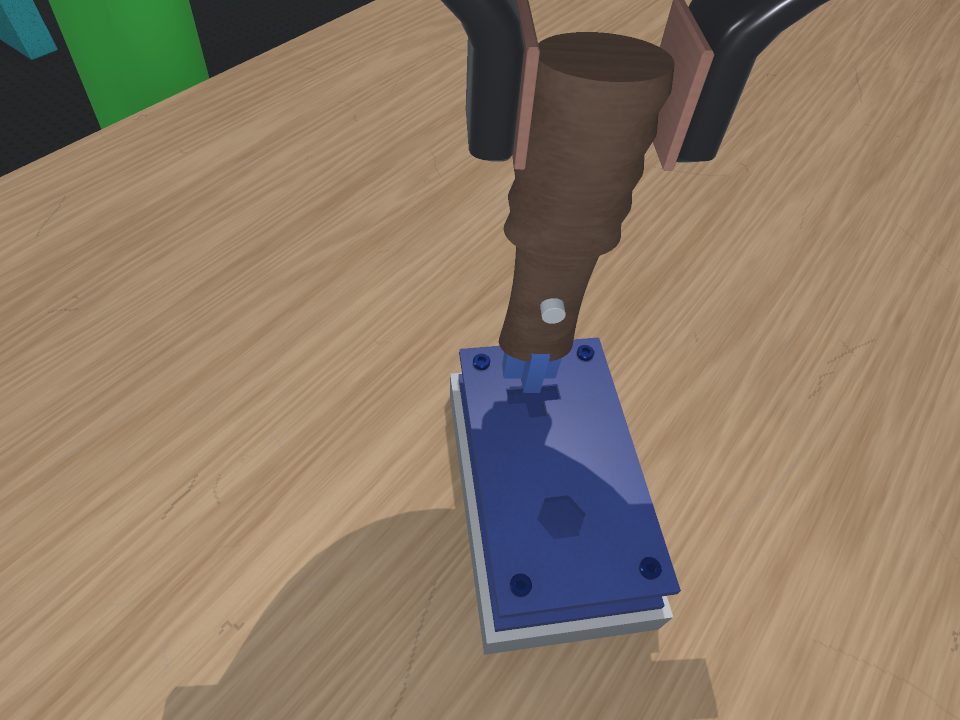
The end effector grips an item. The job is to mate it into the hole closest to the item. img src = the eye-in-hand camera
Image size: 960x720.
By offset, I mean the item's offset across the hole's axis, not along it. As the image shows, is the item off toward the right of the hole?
No

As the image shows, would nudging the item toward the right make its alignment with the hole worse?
No

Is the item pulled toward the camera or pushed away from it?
pulled

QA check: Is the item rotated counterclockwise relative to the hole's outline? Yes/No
No

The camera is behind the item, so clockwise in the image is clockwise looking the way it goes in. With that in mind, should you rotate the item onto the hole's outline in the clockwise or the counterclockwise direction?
Rotate it in the counterclockwise direction.

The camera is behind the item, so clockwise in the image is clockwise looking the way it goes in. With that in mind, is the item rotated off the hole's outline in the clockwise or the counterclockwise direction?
It's rotated off in the clockwise direction.

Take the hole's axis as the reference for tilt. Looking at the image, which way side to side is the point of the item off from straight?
Left

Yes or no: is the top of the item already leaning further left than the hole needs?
no

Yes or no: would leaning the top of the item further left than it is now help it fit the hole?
yes
